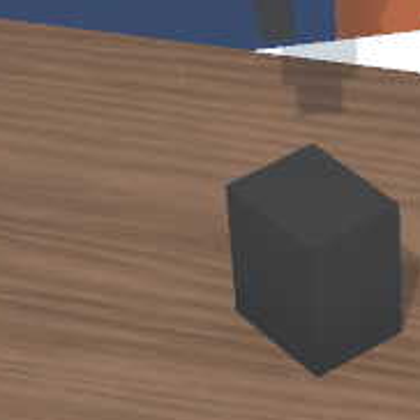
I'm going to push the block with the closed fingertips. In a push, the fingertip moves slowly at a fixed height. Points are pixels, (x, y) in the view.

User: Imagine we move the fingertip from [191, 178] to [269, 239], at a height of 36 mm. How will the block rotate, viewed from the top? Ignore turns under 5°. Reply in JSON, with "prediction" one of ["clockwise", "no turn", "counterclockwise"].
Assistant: {"prediction": "counterclockwise"}
